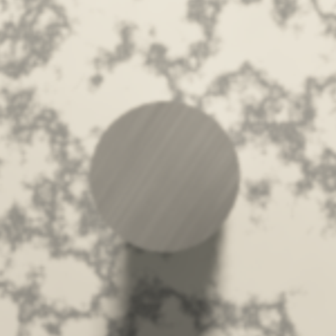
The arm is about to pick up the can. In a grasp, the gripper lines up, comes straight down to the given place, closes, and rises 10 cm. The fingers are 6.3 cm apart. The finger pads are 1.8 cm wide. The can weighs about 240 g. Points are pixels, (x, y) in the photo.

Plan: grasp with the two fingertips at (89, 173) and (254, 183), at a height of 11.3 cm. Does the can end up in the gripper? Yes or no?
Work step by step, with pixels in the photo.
Way in: clear.
The fingers overlap it by 2.1 cm from their tips.
Width at the pads: 5.2 cm
Once gripped, the pads press on it head-on.
Weight: about 240 g
Center of mass: (173, 183), 0.1 cm horizontally from the middle of where it's gripped
The pads can hold that.
Answer: Yes
